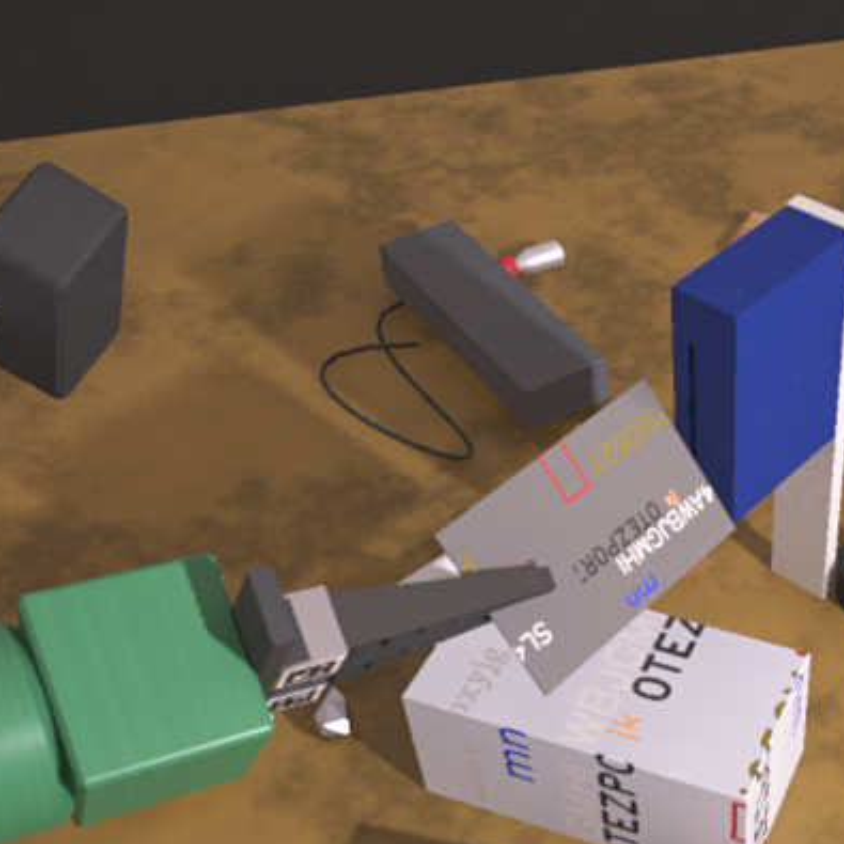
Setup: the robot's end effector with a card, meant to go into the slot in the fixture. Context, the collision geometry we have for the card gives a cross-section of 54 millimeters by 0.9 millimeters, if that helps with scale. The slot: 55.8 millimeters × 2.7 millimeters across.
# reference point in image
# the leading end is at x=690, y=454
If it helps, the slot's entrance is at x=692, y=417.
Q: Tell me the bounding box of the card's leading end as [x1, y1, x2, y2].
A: [644, 382, 734, 524]

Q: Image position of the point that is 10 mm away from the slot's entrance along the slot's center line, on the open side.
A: x=671, y=433

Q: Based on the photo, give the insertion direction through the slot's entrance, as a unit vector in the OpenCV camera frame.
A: [0.63, -0.58, 0.52]

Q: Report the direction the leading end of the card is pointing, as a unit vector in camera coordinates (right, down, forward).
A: [0.62, -0.59, 0.52]

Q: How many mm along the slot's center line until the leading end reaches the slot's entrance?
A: 13 mm

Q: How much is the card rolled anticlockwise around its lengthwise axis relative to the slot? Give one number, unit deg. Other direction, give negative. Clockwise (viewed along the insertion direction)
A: 41

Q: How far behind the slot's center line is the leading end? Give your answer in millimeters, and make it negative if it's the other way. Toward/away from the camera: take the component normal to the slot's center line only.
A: -5

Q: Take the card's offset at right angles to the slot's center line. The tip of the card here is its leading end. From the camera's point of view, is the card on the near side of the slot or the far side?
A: The near side.

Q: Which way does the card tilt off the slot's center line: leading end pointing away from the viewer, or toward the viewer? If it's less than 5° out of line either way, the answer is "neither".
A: neither

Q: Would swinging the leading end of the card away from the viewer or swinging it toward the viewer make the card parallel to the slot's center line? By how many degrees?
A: 0°

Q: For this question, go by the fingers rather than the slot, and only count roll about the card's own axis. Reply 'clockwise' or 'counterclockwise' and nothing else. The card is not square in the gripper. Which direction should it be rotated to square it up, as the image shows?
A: counterclockwise

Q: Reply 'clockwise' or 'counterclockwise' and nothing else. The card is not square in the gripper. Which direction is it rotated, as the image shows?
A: clockwise
